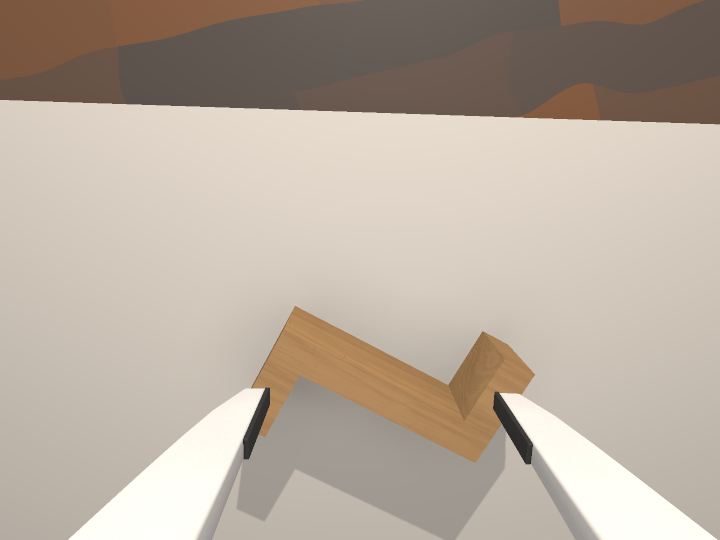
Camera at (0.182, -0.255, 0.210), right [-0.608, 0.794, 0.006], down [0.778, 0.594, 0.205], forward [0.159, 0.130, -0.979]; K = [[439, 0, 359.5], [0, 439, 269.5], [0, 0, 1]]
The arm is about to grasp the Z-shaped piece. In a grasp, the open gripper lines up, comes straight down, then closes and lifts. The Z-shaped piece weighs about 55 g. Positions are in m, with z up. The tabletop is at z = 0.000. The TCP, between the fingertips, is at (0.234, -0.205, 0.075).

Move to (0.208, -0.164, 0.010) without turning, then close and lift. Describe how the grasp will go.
A finger catches its edge, and pushes it aside.

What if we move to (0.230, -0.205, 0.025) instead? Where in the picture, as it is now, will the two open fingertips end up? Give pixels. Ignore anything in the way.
(297, 334) and (466, 337)

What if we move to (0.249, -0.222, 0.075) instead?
(203, 400) and (426, 405)

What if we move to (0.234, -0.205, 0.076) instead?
(269, 396) and (494, 401)

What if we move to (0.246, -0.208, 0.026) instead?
(269, 357) and (436, 360)
